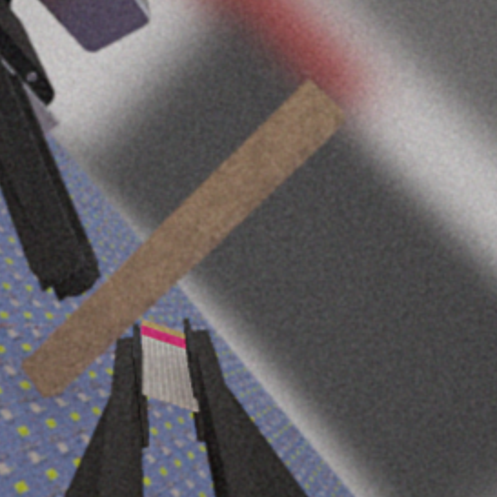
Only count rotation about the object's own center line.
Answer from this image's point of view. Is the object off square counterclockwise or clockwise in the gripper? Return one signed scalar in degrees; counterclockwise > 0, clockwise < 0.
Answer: -26
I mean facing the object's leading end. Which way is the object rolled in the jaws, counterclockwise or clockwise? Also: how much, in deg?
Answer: 26° counterclockwise
